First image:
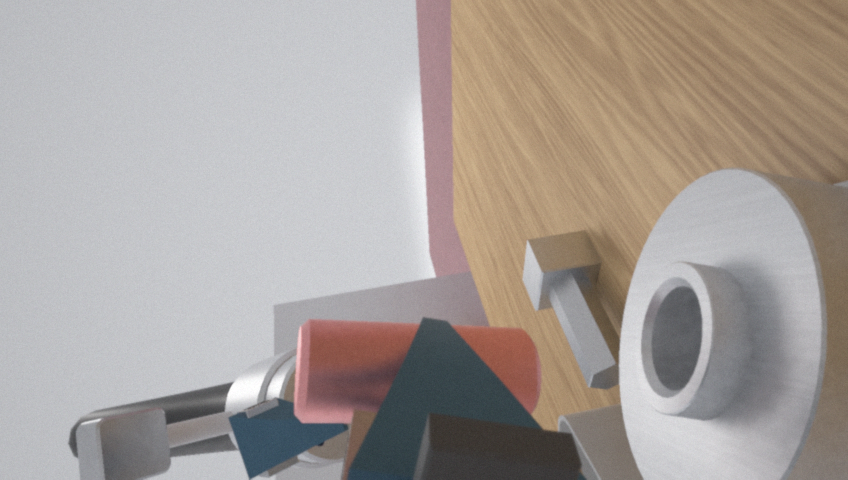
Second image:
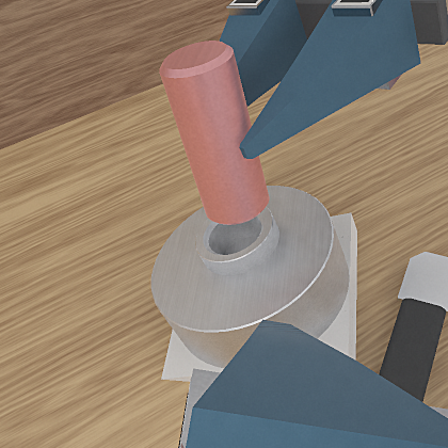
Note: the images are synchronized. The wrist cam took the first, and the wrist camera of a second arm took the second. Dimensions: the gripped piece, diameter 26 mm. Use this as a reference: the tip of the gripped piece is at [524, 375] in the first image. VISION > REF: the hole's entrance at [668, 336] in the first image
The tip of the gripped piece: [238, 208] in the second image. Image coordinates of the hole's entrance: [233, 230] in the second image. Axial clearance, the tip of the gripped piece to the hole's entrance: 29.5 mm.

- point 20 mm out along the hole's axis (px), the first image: [592, 324]
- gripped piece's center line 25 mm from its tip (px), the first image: [438, 373]
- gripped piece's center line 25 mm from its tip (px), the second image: [222, 152]
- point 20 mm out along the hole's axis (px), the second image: [216, 198]
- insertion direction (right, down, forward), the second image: [0.35, 0.60, 0.72]
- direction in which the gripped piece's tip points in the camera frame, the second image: [0.23, 0.72, 0.65]
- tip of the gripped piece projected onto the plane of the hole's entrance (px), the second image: [262, 257]
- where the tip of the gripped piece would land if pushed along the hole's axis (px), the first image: [626, 390]
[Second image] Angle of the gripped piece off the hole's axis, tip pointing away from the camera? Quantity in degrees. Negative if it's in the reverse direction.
-5
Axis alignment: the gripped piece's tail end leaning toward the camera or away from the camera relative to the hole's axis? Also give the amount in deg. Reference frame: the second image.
5° away
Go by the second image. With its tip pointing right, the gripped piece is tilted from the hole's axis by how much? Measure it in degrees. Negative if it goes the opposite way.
-9
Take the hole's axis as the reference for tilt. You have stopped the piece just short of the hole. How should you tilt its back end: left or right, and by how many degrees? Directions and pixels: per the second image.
Left, 9°
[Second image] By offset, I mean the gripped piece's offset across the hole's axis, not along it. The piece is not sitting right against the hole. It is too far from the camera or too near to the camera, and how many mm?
Too near to the camera, by 25.7 mm.
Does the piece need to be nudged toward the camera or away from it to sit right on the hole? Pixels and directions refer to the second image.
Away from it
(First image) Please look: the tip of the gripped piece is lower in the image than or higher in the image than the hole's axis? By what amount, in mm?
15.8 mm lower
